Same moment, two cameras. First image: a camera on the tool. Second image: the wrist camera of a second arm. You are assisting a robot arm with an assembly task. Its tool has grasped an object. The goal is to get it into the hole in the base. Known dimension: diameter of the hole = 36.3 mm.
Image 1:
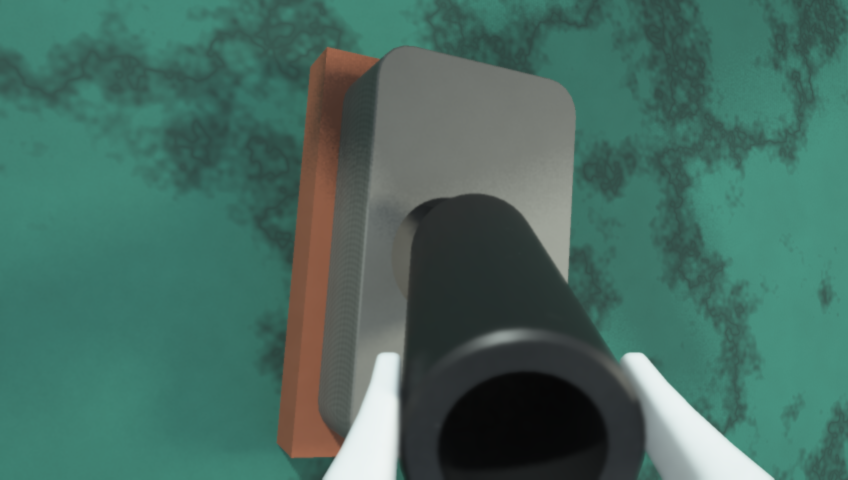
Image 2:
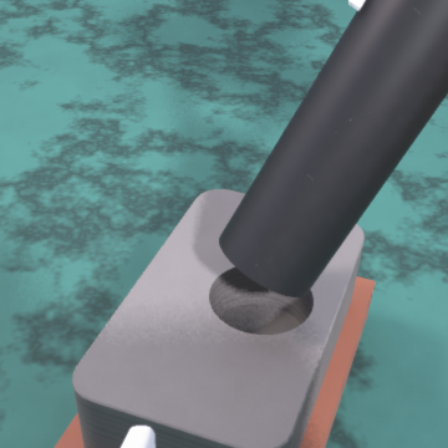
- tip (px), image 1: [473, 255]
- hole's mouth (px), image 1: [448, 258]
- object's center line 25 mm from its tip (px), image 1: [481, 284]
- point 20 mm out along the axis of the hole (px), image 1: [481, 255]
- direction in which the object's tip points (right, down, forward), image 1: [0.00, -0.26, 0.97]
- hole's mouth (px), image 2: [261, 297]
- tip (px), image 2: [264, 263]
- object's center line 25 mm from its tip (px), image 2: [305, 201]
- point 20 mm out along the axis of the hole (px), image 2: [265, 252]
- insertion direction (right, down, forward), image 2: [-0.06, 0.72, 0.69]
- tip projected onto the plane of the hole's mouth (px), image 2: [261, 297]
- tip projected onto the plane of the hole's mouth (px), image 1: [448, 257]

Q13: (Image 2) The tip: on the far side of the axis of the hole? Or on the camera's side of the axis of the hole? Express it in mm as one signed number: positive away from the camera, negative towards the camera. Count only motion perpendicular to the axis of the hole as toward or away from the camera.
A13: -0.3

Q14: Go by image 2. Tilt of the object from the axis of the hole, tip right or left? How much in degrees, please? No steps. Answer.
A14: 25.9° left

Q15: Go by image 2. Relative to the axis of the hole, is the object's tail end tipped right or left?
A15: right

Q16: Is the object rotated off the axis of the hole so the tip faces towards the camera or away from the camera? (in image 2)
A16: towards
